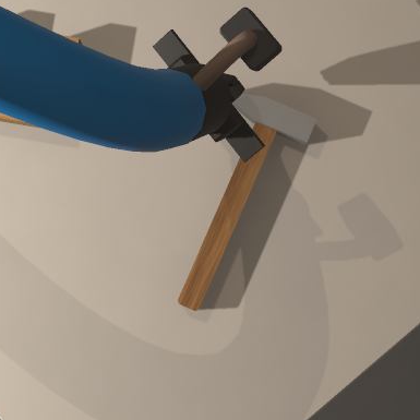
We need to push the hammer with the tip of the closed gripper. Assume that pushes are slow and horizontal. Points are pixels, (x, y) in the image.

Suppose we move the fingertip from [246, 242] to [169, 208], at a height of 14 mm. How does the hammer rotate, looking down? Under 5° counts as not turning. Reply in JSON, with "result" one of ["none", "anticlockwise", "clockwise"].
{"result": "clockwise"}
